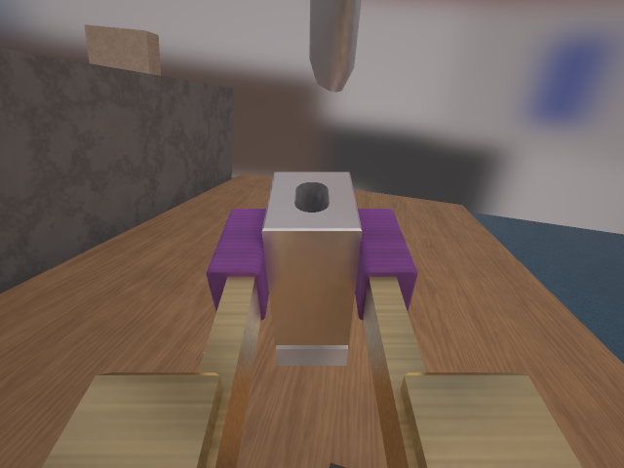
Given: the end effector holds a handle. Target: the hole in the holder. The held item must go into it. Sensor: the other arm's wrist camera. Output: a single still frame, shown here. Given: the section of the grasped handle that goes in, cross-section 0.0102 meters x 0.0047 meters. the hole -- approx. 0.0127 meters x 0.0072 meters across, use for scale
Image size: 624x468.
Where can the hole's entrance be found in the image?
(311, 196)
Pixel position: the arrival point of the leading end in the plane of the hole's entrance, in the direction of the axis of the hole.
(326, 186)
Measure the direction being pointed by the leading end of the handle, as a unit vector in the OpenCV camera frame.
[-0.03, 0.73, 0.68]
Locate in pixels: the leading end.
(329, 86)
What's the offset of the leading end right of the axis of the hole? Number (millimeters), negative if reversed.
+3
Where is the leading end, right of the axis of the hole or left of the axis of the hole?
Right
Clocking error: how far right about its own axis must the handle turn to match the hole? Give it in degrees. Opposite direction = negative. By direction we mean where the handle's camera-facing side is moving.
-33
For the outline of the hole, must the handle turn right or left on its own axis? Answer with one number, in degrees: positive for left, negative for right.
+33
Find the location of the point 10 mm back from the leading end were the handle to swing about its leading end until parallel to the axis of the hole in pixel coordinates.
(331, 21)
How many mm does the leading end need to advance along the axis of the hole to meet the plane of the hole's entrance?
21 mm
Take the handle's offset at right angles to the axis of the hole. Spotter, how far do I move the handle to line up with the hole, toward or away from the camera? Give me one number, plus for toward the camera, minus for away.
+4 mm
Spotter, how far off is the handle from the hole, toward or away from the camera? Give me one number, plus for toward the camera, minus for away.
-4 mm
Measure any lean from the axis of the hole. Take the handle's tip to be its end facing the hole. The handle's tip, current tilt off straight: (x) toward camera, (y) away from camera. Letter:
y
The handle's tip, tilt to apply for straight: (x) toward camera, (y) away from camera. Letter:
x
